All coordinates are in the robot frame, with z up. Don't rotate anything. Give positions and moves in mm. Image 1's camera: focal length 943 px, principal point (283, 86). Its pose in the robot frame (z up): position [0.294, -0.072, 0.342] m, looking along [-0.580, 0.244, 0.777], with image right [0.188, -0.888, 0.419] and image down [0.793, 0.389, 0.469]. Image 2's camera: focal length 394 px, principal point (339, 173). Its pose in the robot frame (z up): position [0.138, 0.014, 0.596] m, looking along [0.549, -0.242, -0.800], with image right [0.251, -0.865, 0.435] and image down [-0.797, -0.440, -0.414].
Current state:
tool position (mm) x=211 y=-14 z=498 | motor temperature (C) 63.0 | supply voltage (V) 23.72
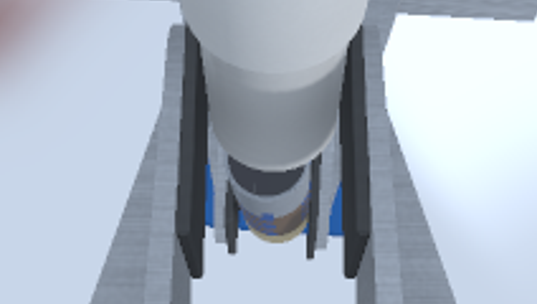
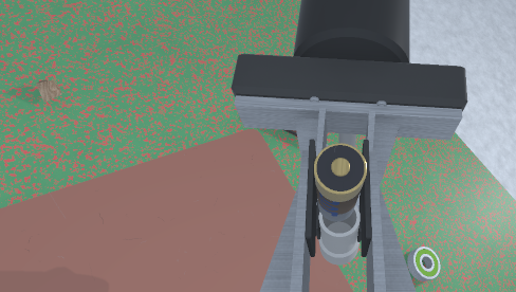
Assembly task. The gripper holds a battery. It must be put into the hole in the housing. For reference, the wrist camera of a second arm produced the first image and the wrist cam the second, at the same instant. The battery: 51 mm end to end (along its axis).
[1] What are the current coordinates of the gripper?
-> x=211 y=-14 z=498
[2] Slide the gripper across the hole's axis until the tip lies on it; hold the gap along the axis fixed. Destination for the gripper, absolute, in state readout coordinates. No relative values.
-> x=213 y=-15 z=499
